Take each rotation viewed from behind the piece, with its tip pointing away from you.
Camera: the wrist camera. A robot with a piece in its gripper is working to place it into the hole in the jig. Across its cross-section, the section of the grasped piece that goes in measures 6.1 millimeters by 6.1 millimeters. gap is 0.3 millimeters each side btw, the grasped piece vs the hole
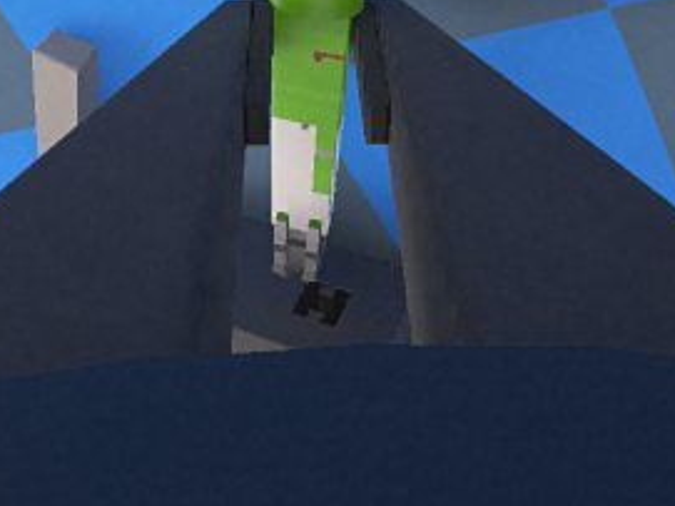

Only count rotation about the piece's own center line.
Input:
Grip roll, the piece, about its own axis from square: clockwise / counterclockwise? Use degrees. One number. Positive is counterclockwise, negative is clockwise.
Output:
-14.7
